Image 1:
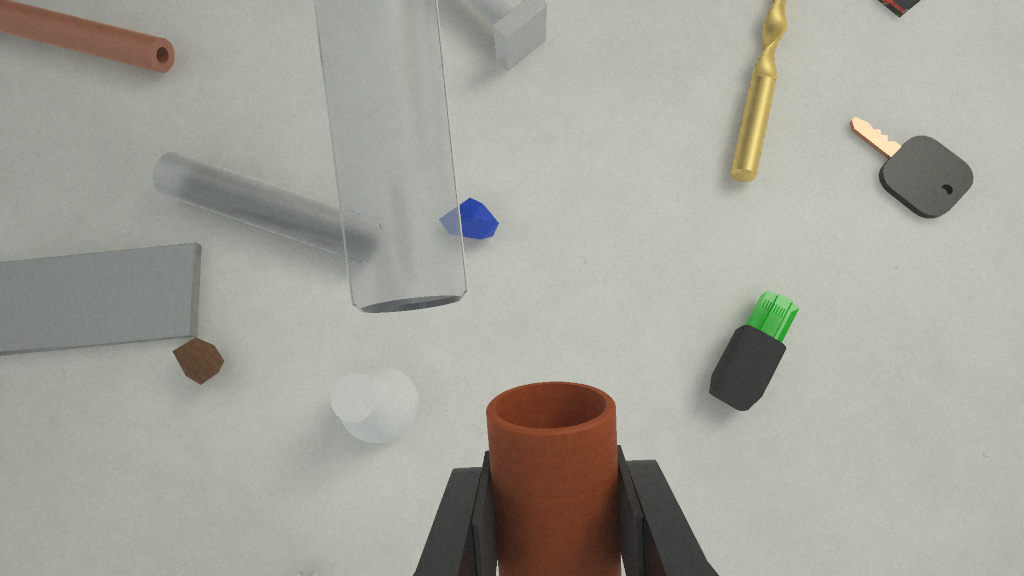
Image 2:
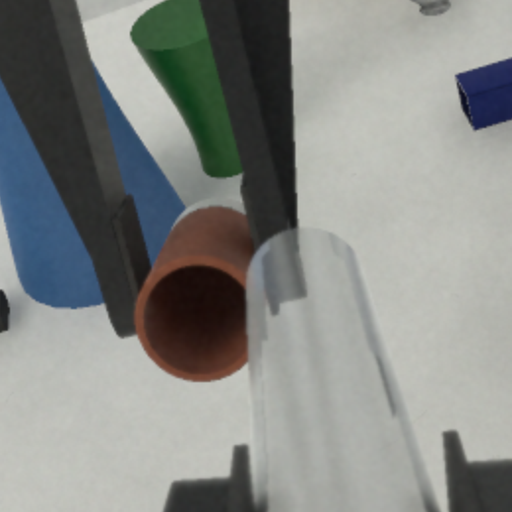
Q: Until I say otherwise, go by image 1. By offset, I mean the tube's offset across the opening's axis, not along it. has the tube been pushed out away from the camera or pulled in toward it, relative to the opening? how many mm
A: pulled in toward the camera, 5.5 mm

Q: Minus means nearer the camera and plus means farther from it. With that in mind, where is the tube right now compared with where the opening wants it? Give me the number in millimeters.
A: -5.5 mm

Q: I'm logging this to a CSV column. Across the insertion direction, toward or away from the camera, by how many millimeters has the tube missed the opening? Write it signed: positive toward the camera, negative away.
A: 5.5

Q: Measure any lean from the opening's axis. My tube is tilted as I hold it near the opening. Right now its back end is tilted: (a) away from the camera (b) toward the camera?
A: a

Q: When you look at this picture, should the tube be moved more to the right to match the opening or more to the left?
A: right

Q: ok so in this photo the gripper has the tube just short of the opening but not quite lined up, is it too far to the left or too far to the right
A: too far to the left

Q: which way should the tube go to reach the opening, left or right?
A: right
